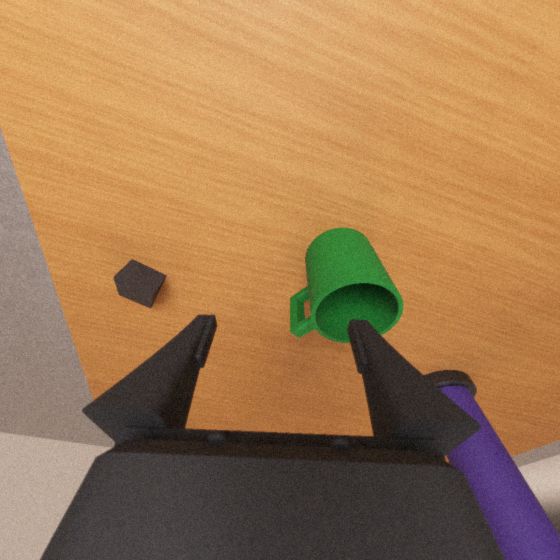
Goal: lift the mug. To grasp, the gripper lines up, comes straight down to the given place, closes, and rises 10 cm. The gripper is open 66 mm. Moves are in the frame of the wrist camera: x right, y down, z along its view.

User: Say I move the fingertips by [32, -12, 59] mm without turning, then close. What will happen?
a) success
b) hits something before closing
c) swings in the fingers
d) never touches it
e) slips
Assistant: a
